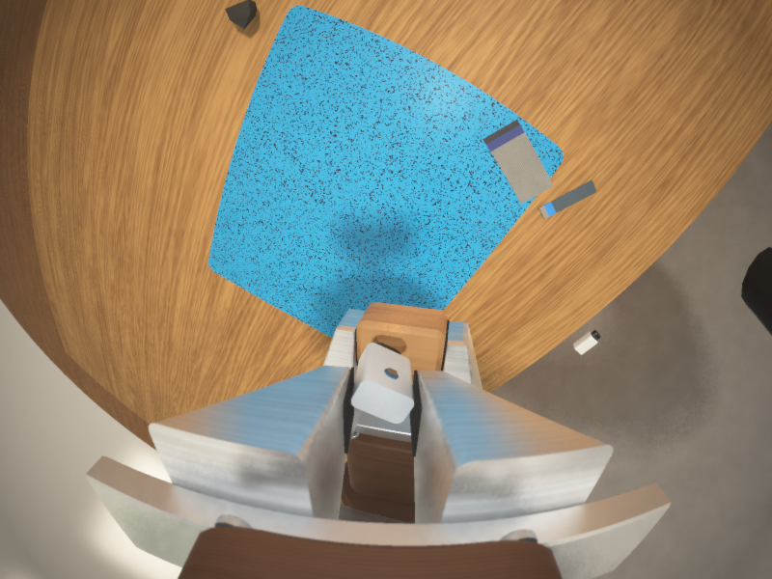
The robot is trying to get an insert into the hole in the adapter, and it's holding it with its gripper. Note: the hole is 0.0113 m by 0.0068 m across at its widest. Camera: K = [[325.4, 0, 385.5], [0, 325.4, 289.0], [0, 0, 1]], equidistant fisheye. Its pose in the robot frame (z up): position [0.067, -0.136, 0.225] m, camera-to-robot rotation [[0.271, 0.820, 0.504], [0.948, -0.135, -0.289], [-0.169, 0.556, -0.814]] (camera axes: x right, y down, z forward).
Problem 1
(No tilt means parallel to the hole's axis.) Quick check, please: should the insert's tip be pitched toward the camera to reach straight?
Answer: Yes
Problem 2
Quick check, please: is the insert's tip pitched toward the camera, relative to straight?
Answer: No
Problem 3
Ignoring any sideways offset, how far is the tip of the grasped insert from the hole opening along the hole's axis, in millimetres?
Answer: 7.9 mm
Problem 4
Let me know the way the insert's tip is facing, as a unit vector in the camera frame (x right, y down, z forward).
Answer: [0.02, -0.27, 0.96]
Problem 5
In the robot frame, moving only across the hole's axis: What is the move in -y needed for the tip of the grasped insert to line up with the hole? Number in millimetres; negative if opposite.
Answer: +1.0
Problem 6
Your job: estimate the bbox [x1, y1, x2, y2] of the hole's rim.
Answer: [372, 336, 405, 355]
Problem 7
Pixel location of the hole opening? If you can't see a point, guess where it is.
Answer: (388,346)
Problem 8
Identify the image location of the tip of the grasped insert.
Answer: (384,354)
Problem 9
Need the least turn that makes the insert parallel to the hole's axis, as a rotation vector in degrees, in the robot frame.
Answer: [13, 5, 2]
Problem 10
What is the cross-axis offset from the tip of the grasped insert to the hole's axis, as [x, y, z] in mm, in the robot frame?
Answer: [2.0, -1.0, 0.4]
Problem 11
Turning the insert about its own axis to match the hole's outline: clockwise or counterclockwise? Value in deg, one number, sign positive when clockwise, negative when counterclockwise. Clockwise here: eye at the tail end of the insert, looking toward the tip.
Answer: -24
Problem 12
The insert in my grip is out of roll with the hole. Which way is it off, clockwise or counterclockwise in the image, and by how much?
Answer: Clockwise, by 24°.
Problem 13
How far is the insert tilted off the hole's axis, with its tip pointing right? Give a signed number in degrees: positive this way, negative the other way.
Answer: -8
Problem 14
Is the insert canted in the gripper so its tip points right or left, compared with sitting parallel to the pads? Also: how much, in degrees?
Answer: 0 deg
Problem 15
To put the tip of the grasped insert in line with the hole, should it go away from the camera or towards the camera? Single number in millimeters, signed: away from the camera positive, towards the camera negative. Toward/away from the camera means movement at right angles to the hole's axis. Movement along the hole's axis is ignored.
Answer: +2.3
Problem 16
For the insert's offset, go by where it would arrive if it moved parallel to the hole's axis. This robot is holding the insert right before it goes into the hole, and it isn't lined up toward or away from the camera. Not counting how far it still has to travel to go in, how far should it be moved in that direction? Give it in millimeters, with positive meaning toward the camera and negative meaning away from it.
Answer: -2.3 mm
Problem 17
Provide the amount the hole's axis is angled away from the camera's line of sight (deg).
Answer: 35
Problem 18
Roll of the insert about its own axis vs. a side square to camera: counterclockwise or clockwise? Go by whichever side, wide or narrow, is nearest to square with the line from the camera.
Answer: Clockwise
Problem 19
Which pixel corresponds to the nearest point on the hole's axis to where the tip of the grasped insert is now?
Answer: (383,359)
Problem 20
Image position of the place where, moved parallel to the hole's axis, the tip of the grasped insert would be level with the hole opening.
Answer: (390,340)
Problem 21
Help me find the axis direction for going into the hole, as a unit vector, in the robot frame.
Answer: [0.19, 0.00, -0.98]
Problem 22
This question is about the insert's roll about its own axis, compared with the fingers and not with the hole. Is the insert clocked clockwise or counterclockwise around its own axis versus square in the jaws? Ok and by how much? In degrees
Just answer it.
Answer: 24 deg clockwise
